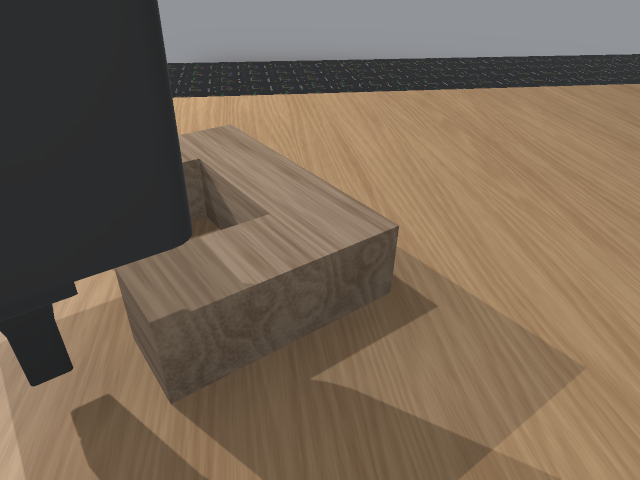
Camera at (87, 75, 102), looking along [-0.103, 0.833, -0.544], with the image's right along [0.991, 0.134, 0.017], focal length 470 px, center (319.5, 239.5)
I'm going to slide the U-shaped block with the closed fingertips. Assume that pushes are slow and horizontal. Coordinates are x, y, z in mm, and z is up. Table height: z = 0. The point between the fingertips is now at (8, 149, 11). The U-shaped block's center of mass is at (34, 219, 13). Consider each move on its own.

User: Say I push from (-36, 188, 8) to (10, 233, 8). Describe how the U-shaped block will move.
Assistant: It slides, and turns clockwise by about 25° (seen from above).

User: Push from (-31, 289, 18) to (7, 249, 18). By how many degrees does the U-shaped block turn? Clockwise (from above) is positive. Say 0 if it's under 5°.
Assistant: 0
